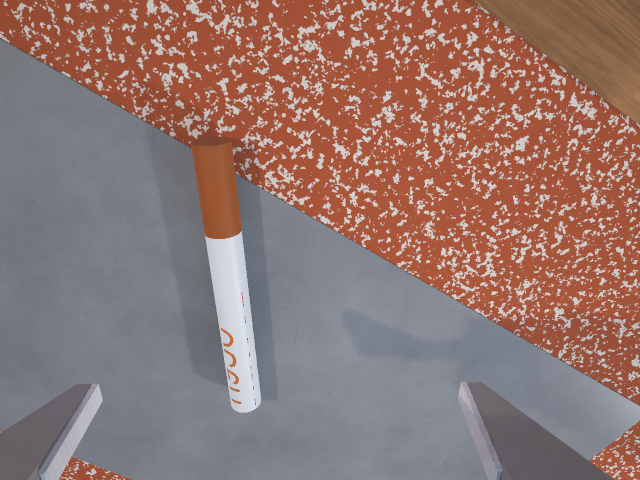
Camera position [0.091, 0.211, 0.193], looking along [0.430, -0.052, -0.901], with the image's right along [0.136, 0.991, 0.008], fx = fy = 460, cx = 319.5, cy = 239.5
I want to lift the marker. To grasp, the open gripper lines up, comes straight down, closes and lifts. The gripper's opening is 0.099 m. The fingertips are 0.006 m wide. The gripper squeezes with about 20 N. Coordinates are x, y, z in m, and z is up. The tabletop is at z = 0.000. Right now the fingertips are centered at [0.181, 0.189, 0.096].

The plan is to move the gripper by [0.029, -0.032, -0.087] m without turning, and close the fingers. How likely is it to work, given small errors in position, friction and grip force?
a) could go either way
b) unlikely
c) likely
a
